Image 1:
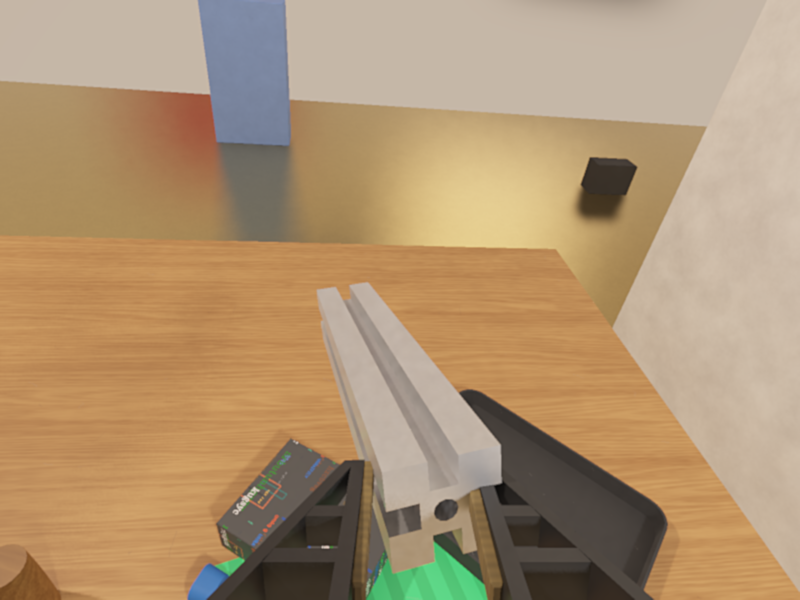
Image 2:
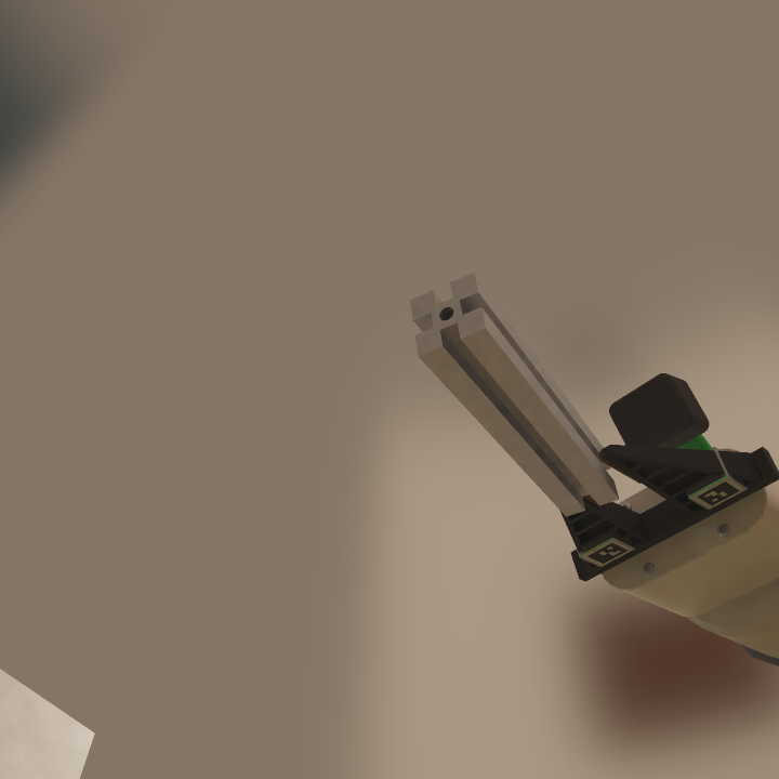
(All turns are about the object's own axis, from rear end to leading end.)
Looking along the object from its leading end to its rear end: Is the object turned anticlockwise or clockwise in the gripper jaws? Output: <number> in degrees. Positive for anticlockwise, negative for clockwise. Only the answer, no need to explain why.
-4.9

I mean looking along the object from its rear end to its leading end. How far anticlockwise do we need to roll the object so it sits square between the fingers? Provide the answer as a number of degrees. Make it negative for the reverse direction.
-4.9

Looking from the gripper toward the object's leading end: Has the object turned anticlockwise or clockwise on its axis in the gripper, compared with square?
Anticlockwise

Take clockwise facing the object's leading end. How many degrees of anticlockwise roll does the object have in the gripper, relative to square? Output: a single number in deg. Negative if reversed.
-4.9
